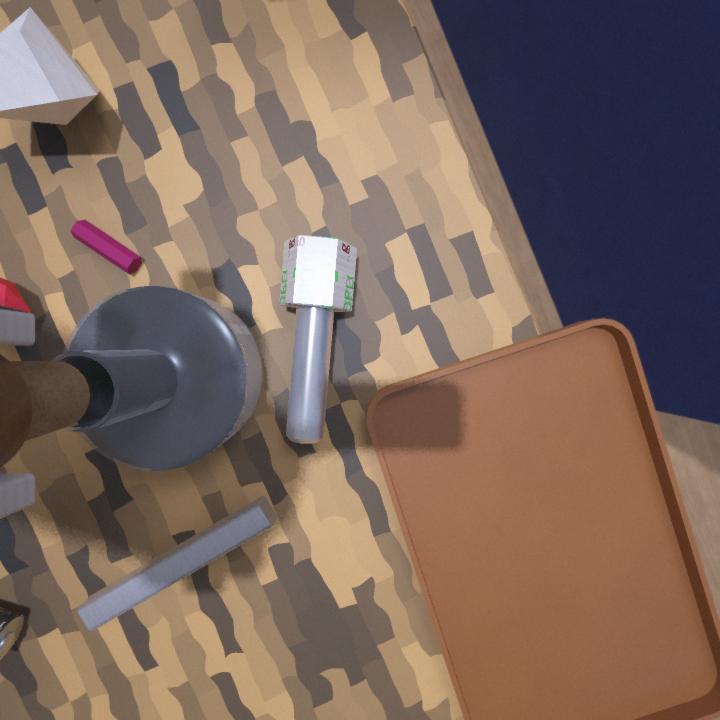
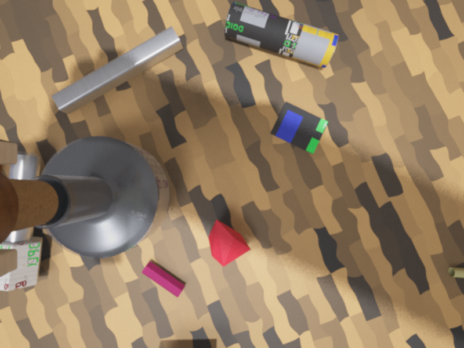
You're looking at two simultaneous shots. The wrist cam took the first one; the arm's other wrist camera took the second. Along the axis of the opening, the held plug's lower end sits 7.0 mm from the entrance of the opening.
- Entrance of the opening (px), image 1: (77, 391)
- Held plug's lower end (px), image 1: (55, 394)
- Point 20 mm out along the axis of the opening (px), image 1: (22, 401)
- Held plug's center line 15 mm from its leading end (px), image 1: (10, 402)
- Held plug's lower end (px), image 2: (36, 202)
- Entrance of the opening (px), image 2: (44, 201)
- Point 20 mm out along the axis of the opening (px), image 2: (6, 205)
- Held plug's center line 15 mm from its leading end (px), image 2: (5, 205)
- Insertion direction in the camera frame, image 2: [0.01, 0.03, 1.00]
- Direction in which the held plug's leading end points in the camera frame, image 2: [0.01, 0.03, 1.00]
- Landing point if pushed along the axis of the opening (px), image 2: (47, 201)
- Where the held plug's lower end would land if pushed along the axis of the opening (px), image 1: (72, 392)
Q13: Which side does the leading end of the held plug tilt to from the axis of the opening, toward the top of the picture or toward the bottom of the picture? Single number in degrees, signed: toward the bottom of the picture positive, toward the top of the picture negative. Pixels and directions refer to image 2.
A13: 0
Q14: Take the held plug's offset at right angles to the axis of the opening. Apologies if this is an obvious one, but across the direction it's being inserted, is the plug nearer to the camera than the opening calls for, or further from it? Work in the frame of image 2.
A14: nearer
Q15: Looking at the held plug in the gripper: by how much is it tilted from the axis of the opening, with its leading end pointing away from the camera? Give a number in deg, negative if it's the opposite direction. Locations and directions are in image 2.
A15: 0
